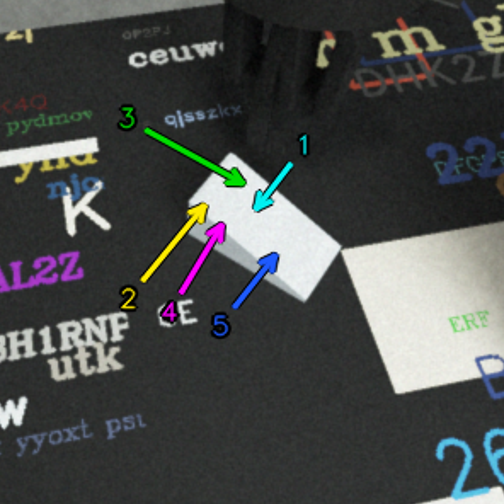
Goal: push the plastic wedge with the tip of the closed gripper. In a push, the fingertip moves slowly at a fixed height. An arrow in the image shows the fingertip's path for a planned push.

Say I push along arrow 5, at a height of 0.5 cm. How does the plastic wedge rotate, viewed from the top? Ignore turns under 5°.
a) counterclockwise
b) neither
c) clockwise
a
